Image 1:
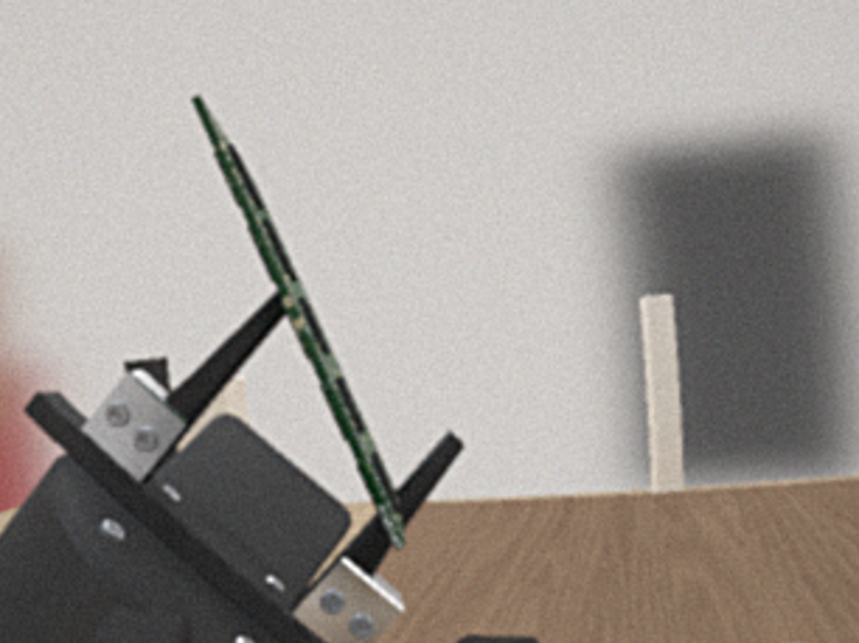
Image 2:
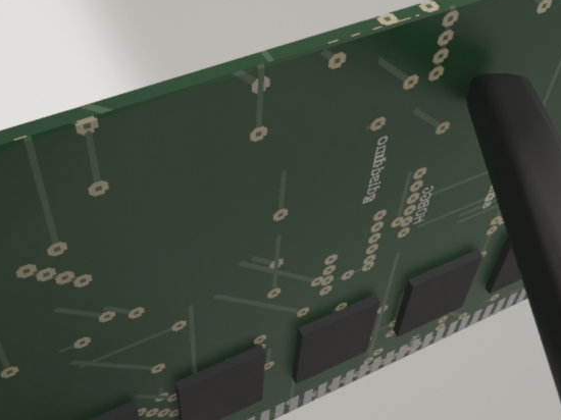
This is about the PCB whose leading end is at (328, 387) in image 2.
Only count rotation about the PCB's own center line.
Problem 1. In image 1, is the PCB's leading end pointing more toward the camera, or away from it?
Toward
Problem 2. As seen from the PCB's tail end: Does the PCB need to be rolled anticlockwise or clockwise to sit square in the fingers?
Clockwise
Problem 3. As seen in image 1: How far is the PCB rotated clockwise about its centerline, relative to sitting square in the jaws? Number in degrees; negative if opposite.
25
